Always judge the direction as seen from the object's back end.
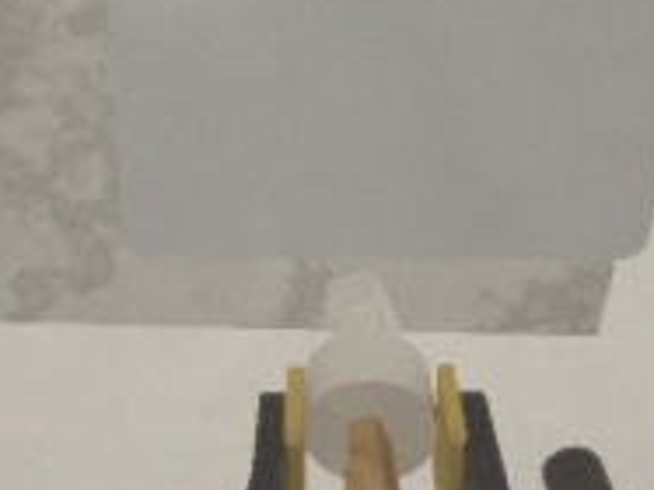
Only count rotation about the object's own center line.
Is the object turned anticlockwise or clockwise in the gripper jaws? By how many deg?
23 deg anticlockwise
